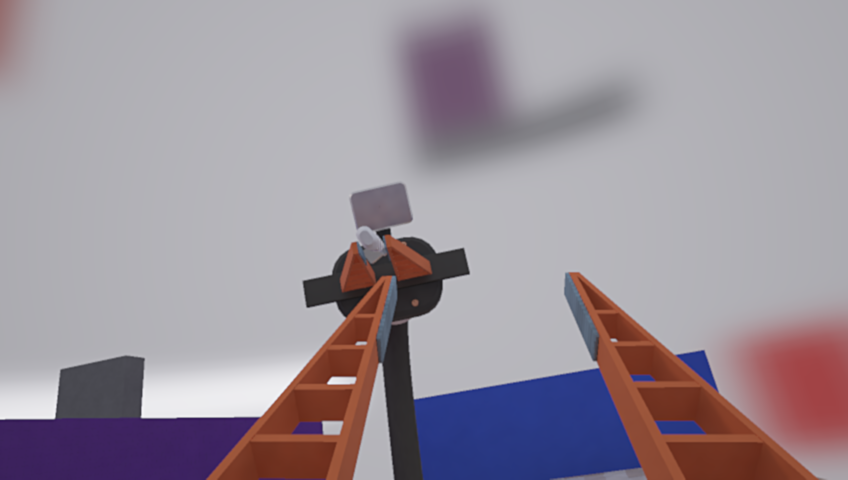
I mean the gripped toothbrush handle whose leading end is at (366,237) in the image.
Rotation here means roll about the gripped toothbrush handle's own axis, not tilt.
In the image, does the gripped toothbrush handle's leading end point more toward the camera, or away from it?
toward
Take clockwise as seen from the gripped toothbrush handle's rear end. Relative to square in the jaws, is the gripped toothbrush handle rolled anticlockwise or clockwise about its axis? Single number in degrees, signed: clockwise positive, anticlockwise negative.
28
